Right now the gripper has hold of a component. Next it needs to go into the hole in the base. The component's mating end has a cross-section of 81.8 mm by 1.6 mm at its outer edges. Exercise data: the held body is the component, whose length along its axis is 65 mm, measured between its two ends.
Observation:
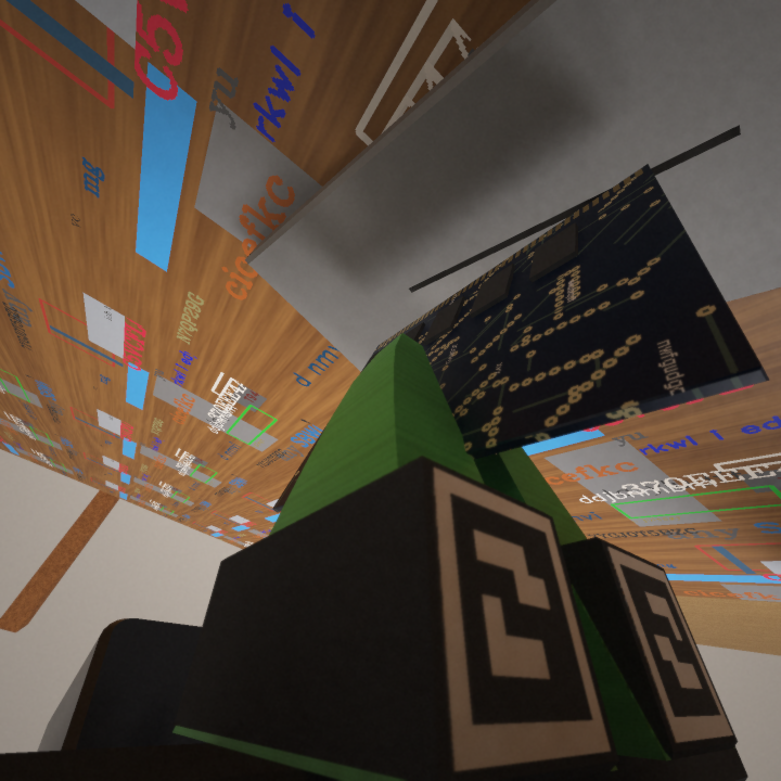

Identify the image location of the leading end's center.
[477, 281]
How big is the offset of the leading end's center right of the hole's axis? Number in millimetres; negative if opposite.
-12
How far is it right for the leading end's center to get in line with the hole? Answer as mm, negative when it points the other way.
12
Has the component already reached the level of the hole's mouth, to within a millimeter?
no
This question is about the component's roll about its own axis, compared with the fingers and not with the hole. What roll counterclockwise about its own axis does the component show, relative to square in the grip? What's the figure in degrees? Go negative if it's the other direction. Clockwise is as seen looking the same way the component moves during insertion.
-1
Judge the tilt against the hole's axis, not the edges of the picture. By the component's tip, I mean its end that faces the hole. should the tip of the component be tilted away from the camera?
no
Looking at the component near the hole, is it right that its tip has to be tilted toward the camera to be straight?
Yes
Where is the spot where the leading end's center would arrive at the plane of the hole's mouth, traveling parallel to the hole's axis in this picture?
[483, 254]
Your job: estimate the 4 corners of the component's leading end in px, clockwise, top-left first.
[381, 342], [636, 170], [640, 177], [385, 346]
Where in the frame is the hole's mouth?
[530, 231]
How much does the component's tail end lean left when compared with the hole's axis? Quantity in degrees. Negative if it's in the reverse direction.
4
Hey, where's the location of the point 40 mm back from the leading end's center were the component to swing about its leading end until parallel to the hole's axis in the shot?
[451, 399]
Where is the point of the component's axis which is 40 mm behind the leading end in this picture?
[439, 374]
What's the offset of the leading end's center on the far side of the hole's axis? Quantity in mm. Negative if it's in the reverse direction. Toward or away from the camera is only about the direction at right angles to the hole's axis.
7
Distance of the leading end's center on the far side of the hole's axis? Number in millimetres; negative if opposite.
7
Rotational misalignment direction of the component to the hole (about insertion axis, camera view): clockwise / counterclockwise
counterclockwise
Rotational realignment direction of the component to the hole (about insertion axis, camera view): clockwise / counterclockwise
clockwise
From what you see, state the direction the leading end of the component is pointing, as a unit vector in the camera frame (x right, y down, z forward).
[0.35, -0.65, 0.68]
